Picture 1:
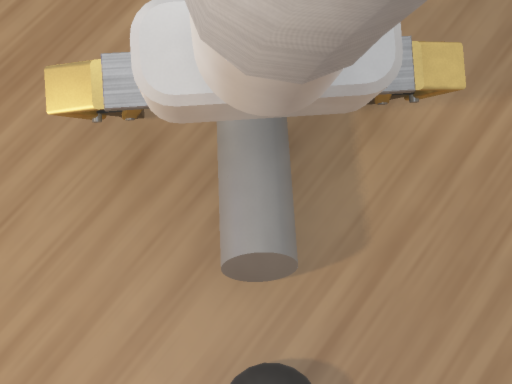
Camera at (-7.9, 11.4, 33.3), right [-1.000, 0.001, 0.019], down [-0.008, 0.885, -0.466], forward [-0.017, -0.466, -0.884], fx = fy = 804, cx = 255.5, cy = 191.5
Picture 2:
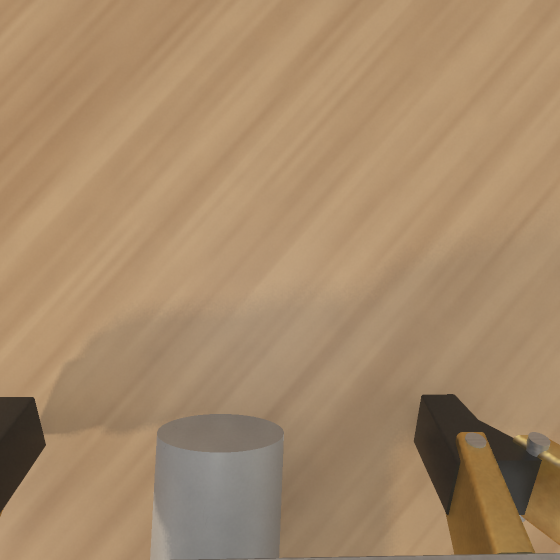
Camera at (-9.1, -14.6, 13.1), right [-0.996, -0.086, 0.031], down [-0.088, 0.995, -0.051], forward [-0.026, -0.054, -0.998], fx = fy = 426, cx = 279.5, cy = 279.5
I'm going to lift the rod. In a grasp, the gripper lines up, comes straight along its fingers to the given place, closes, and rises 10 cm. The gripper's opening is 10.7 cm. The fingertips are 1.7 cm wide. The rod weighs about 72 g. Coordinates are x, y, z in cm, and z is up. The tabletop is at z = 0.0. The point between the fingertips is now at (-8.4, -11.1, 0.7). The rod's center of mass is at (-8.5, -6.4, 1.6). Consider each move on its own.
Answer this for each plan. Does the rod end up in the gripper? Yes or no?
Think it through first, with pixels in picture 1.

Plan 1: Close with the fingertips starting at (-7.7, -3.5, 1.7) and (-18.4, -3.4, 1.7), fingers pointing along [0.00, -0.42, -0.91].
Open fingertips: (237, 226) and (483, 229)
Their height above the table: 1.7 cm
Way in: a finger hits the rod at (236, 246).
Answer: No

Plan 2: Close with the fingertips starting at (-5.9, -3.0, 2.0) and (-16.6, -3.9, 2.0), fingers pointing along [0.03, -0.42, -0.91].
Open fingertips: (194, 232) and (441, 217)
Their height above the table: 2.0 cm
Way in: clear.
The fingers overlap it by 1.8 cm from their tips.
Width at the pads: 3.2 cm
Once gripped, the pads press on it about 10° from head-on.
Weight: about 72 g
Center of mass: (254, 169)
The pads can hold that.
Answer: Yes

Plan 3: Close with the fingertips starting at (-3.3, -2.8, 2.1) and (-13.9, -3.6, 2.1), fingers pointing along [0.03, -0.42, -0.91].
Open fingertips: (132, 235) and (381, 220)
Their height above the table: 2.1 cm
Way in: clear.
The fingers overlap it by 1.6 cm from their tips.
Width at the pads: 3.1 cm
Once gripped, the pads press on it about 5° from head-on.
Weight: about 72 g
Center of mass: (254, 169)
The pads can hold that.
Answer: Yes

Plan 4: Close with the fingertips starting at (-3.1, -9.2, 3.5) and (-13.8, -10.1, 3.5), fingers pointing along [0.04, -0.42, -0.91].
Open fingertips: (135, 93) and (372, 78)
Their height above the table: 3.5 cm
Way in: clear.
The fingers overlap it by 0.2 cm from their tips.
They meet a corner or a slope.
That's too steep for friction to hold.
Answer: No

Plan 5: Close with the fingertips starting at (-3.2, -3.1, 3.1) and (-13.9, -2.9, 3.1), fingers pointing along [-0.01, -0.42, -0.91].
Open fingertips: (128, 219) and (386, 226)
Their height above the table: 3.1 cm
Way in: clear.
The fingers overlap it by 0.6 cm from their tips.
They meet a corner or a slope.
That's too steep for friction to hold.
Answer: No
